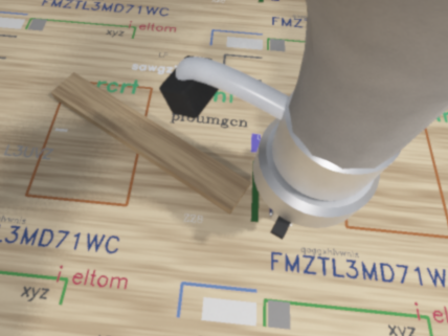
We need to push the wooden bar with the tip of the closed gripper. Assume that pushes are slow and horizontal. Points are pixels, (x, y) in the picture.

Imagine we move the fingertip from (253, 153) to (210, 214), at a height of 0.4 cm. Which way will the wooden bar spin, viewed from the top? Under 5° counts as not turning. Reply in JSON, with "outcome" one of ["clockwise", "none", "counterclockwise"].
{"outcome": "clockwise"}
